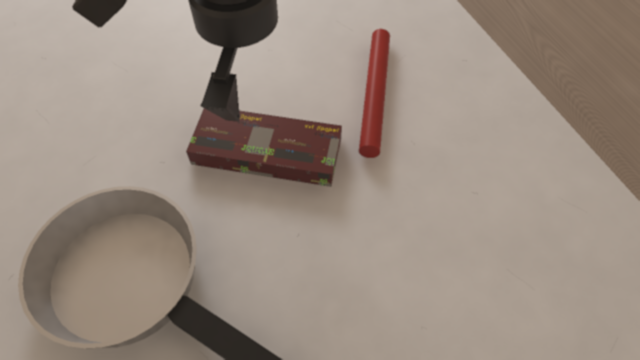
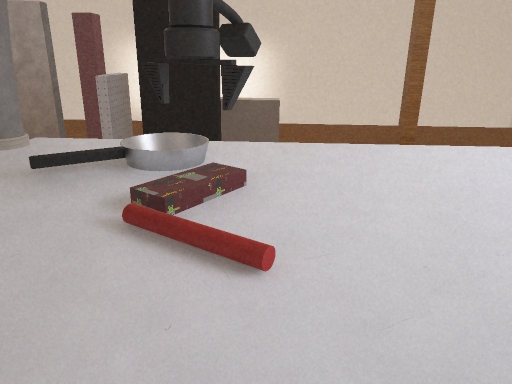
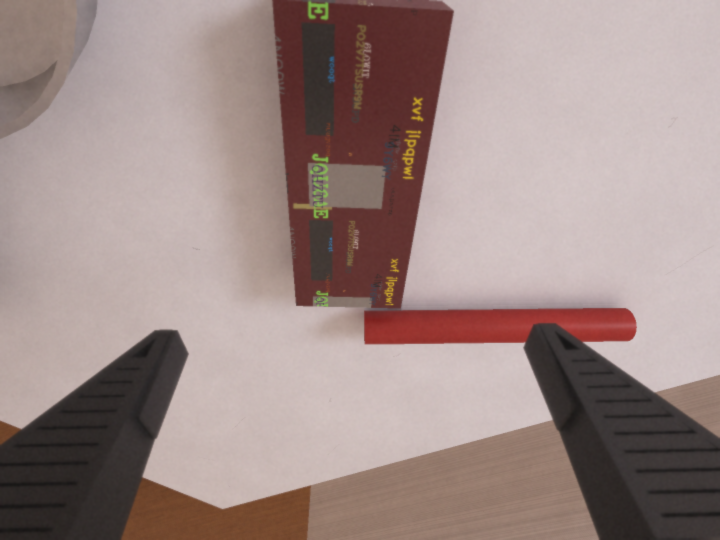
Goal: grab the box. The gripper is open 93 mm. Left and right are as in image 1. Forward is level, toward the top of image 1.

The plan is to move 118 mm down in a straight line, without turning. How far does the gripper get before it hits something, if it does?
About 112 mm
